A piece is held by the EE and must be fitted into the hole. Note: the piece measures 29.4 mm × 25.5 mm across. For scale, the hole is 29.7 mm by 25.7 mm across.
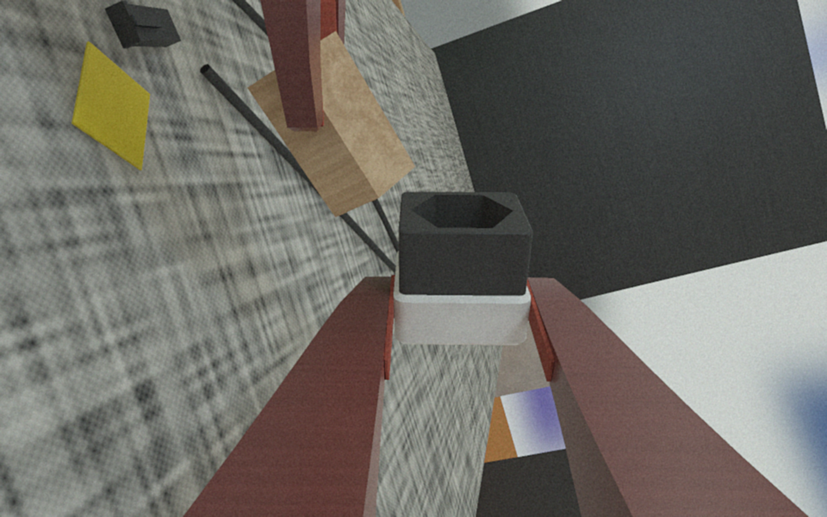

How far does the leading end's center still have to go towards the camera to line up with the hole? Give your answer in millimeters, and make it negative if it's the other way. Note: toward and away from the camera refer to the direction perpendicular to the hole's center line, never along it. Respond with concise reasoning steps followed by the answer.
Leading end at (371, 186), hole at (462, 210)
Gap along the axis ≈ 7.3 mm
Pushed straight in, it lands at (372, 210)
Its miss has a component of 1.2 px nearer to the camera
Scale that way ≈ 1.29 px/mm
Offset = 1.2 / 1.29 = 0.9 mm
Answer: -0.9
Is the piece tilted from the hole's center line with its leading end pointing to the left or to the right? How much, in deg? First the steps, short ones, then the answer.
Leading end at (371, 186)
20 mm back along its center line: (332, 124)
If it were straight, that would be at (369, 114)
The difference has a component of 37.7 px to the left
At about 3.75 px/mm, that's 37.7 / 3.75 = 10.1 mm
Its back end leans asin(10.1 / 20) = 30° that way, so its leading end points to the right
Answer: Right, 30°
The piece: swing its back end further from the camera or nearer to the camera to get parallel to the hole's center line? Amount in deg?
Nearer, 1°
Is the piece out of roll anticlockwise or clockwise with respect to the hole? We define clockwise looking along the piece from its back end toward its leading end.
Clockwise
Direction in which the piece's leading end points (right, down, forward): [0.50, 0.78, 0.38]
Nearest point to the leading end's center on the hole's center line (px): (463, 186)
